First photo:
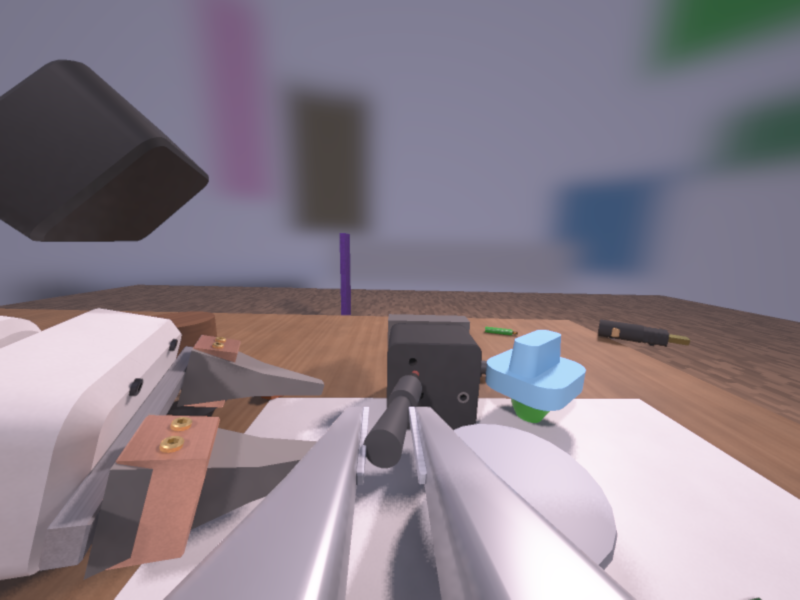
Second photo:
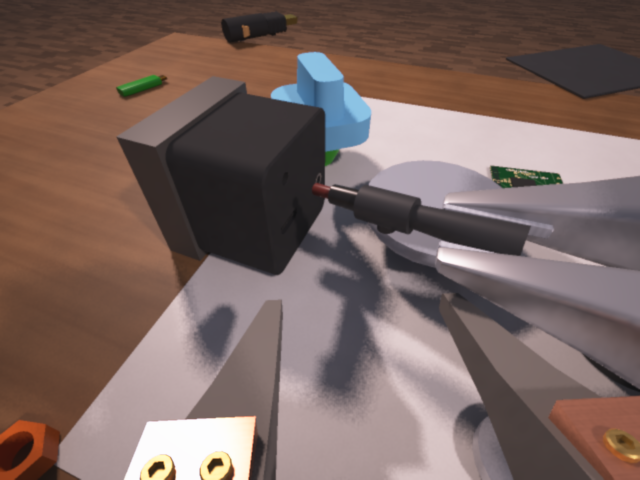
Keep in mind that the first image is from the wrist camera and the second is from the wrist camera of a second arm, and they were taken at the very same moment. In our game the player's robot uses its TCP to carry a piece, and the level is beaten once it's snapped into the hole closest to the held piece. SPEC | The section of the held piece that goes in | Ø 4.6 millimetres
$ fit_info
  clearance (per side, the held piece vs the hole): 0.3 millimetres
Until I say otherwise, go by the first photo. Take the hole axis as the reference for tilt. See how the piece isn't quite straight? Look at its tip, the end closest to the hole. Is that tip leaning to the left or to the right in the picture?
Right

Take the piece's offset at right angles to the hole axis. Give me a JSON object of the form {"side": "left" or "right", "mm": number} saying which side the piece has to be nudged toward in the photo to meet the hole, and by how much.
{"side": "left", "mm": 1}

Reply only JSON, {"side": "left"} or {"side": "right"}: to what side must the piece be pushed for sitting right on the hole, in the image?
{"side": "left"}

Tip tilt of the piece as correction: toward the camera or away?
As correction, the tip should be tilted 9.3° toward the camera.

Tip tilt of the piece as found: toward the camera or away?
As found, the tip is tilted 9.3° away from the camera.

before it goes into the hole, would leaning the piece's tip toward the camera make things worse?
no

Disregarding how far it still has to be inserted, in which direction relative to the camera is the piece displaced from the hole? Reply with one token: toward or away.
away

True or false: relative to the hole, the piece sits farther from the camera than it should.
True

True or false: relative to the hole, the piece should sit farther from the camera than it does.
False
